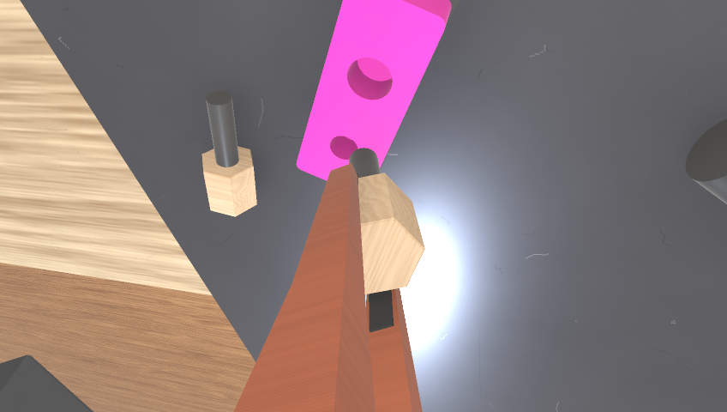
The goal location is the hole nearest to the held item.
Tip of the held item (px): (363, 161)
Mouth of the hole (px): (343, 148)
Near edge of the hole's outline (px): (348, 137)
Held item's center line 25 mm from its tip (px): (367, 193)
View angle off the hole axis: 41 deg
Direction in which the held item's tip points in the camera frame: [-0.05, -0.50, 0.86]
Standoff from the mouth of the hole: 6 mm
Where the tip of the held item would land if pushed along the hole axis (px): (367, 150)
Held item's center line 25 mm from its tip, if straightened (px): (344, 207)
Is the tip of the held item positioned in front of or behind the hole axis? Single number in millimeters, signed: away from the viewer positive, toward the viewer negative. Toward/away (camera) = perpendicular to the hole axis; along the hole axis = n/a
-4
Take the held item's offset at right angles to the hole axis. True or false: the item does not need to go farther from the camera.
False
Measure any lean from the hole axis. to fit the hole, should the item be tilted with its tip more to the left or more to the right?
right
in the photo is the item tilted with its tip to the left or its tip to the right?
left
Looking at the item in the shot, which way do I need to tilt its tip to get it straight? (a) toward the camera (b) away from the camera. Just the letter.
a
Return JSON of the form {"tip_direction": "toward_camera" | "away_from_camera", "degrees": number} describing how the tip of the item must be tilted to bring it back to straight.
{"tip_direction": "toward_camera", "degrees": 20}
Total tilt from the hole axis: 23 deg
